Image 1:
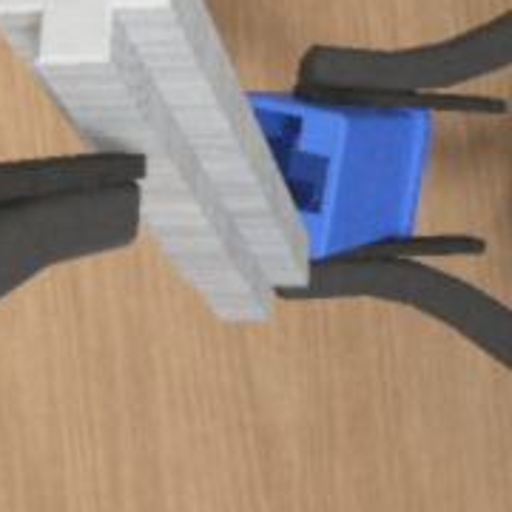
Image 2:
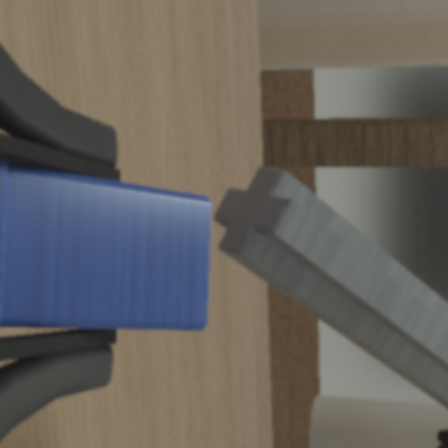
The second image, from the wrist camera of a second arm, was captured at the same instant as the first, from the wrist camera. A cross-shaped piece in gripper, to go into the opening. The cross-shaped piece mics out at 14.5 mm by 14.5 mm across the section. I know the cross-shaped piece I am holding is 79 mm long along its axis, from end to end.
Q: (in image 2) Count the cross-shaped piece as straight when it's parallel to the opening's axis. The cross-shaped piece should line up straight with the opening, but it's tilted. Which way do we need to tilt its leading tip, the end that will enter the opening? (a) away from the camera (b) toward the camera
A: b
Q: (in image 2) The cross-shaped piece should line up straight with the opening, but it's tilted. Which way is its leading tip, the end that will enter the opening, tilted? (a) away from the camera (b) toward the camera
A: a
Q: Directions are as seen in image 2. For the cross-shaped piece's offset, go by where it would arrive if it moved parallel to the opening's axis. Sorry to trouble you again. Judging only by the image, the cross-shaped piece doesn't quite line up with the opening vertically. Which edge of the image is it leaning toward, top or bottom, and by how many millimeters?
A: Top, 10 mm
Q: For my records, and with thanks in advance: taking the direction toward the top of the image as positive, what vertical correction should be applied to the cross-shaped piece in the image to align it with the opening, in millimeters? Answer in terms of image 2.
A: -10 mm
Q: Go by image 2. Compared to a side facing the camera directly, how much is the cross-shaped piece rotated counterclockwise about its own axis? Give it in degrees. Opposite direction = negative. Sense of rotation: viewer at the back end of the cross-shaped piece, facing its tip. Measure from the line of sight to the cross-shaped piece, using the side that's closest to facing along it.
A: -16
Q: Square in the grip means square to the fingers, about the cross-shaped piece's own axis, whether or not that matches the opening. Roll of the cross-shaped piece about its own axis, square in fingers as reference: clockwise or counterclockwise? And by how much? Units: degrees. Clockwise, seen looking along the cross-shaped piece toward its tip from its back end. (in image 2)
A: Counterclockwise, 3°
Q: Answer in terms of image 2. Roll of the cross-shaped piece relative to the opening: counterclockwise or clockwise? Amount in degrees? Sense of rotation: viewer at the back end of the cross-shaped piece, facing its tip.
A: Counterclockwise, 14°
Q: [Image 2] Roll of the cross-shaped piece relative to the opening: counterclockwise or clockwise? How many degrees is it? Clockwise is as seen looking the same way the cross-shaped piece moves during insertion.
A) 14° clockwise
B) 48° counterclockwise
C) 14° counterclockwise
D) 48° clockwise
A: C
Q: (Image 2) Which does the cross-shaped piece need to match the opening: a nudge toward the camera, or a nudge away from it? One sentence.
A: It needs a nudge away from the camera.
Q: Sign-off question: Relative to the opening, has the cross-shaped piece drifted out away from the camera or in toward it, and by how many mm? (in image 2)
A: In toward the camera, 3 mm
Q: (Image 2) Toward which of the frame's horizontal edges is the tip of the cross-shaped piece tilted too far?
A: Toward the top edge
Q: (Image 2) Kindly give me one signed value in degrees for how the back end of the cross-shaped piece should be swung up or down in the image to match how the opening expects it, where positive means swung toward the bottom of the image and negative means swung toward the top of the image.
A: -22°
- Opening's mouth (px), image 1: (265, 173)
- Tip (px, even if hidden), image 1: (248, 262)
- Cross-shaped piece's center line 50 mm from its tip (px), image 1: (159, 111)
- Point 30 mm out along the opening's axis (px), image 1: (177, 184)
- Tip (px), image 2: (249, 208)
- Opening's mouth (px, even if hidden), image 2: (161, 263)
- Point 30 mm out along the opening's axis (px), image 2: (285, 274)
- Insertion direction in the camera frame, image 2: [-0.69, -0.07, -0.72]
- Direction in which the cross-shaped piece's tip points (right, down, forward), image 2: [-0.68, -0.45, -0.57]
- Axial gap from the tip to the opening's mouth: 14 mm
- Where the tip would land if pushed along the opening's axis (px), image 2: (186, 198)
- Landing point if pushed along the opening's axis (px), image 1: (285, 251)
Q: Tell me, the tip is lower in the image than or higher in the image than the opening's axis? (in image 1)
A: Lower
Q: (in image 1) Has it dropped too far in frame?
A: Yes
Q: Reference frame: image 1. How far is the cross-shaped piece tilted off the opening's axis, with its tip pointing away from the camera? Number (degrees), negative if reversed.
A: 14
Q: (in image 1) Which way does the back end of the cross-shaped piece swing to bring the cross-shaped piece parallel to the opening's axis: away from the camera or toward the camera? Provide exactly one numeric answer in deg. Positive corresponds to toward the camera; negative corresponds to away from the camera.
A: -14
